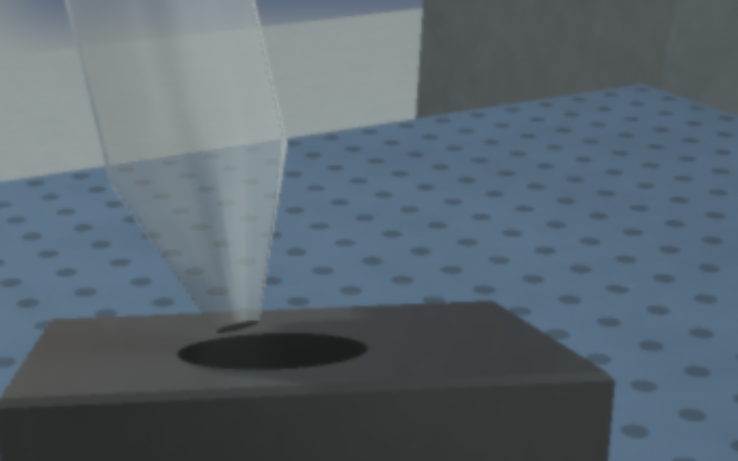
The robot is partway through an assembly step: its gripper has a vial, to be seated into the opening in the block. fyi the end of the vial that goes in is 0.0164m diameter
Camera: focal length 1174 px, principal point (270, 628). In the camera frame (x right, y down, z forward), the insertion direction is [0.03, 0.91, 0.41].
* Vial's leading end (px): (237, 326)
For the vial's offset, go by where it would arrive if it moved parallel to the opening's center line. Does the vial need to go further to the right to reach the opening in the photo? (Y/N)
Y
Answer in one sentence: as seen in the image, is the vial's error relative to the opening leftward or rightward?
Its error is leftward.
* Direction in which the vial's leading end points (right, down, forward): [0.23, 0.97, 0.09]
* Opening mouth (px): (272, 350)
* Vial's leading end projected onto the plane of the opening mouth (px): (238, 351)
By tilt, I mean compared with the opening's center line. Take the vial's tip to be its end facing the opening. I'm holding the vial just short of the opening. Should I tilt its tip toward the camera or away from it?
Away from the camera.
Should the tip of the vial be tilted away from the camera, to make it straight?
Yes
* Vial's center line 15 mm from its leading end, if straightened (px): (229, 149)
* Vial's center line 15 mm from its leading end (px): (198, 161)
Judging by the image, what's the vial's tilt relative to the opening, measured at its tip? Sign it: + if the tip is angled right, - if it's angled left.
11°
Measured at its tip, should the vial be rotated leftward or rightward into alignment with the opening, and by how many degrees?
Leftward, 11°
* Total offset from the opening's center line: 3.1 mm
